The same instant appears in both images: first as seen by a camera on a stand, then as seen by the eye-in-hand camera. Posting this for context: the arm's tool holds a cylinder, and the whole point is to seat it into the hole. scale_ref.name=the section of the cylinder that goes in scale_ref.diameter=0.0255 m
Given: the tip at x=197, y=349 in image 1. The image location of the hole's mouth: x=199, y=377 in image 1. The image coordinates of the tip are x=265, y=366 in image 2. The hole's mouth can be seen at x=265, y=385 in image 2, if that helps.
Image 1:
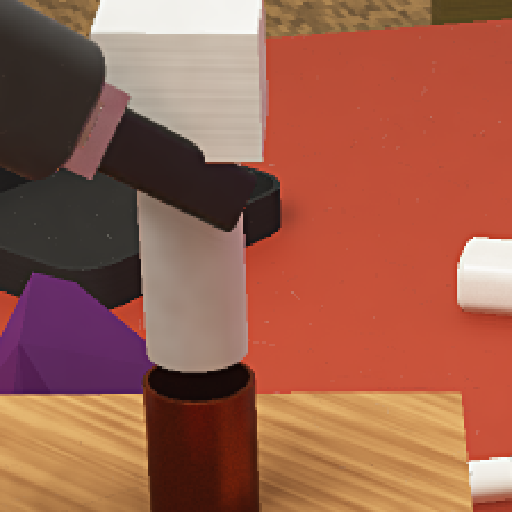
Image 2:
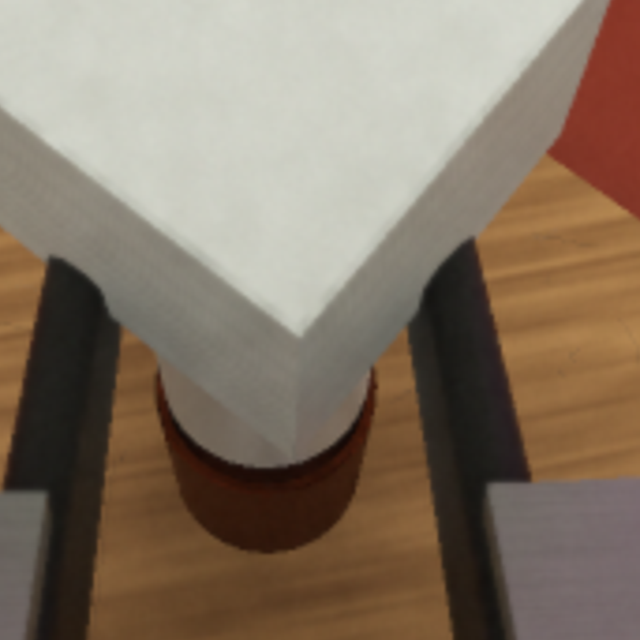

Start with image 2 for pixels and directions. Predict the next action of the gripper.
It's lined up and straight, so push it straight in.
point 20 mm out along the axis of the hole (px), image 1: x=195, y=306
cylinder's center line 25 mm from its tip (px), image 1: x=192, y=258
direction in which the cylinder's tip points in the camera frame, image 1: [-0.04, 0.87, 0.49]
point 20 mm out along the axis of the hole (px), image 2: x=265, y=335
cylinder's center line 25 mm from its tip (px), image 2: x=264, y=295
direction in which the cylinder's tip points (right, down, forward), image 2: [0.00, 0.42, 0.91]
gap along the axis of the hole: 8.0 mm
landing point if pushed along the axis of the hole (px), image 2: x=266, y=385
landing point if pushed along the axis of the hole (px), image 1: x=199, y=377
